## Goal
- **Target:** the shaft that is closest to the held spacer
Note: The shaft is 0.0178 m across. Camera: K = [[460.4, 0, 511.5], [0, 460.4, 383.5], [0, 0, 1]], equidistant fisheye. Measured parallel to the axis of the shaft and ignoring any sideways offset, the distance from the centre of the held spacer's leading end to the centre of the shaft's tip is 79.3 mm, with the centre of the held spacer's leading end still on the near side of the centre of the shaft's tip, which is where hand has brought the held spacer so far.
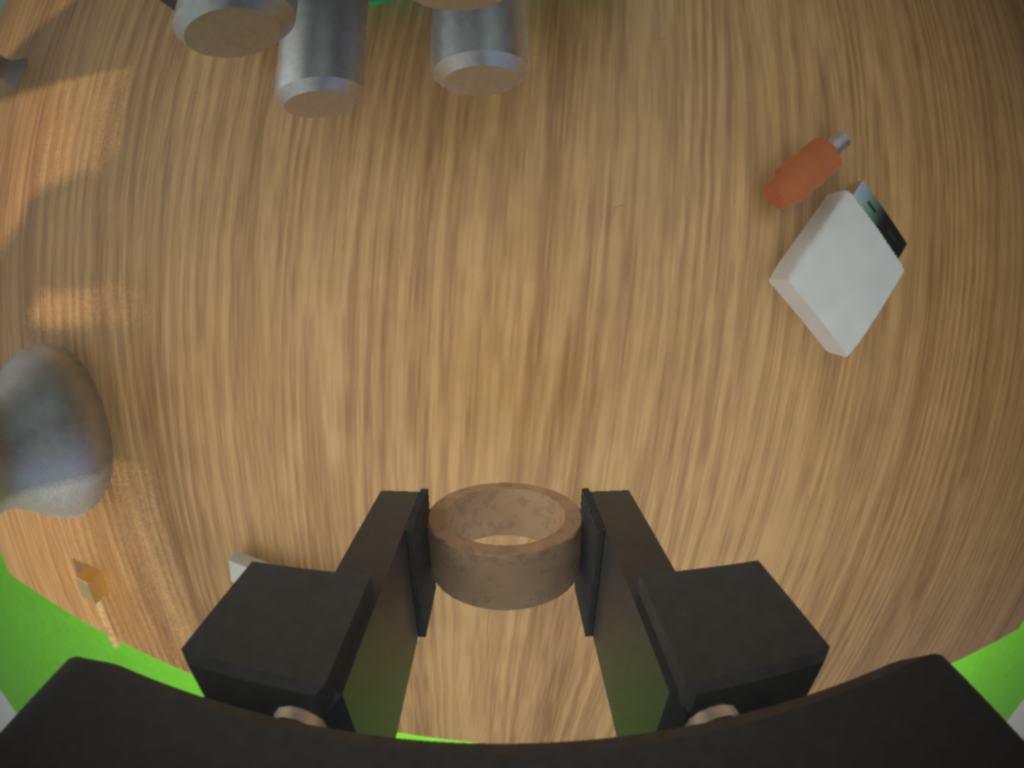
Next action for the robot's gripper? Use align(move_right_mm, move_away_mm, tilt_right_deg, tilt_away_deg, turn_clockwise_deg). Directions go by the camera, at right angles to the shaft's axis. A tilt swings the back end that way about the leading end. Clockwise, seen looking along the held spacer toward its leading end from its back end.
align(-0.6, 4.6, 3, 0, 0)
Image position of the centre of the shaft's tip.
(481, 81)
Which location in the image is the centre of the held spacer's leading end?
(505, 513)
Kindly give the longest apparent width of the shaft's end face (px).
76 px
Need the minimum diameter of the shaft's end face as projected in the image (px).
31 px
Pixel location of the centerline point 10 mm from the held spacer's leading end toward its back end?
(505, 558)
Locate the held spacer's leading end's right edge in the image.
(581, 511)
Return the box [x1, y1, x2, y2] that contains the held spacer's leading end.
[427, 482, 582, 555]
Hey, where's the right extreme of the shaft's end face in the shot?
(519, 80)
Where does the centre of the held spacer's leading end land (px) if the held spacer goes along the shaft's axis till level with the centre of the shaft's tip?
(483, 70)
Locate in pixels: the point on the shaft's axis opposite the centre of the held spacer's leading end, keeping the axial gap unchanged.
(501, 502)
